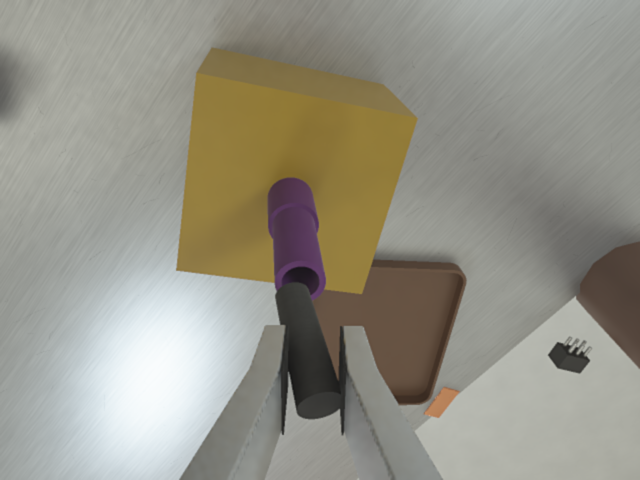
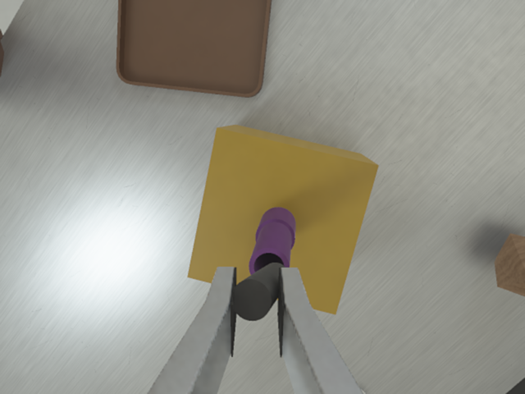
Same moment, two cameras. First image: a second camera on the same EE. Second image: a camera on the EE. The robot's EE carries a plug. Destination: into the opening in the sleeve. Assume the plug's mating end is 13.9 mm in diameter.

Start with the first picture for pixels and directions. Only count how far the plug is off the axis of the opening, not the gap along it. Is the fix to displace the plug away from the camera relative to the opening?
Yes
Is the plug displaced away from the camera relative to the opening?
No
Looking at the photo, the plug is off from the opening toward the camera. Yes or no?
Yes
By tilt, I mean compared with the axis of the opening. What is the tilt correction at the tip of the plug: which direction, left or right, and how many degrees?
Right, 6.7°
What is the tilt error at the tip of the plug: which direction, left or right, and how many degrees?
Left, 6.7°
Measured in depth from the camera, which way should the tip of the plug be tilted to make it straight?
Away from the camera
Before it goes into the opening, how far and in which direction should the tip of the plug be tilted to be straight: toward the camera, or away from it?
12.5° away from the camera
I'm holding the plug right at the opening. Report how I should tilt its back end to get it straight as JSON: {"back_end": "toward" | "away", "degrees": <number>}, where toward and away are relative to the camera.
{"back_end": "toward", "degrees": 12.5}
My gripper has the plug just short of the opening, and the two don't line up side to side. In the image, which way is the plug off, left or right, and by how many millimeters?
Left, 4 mm
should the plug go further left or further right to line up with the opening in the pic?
further right
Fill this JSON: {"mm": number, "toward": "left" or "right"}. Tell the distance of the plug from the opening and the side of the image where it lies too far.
{"mm": 4, "toward": "left"}
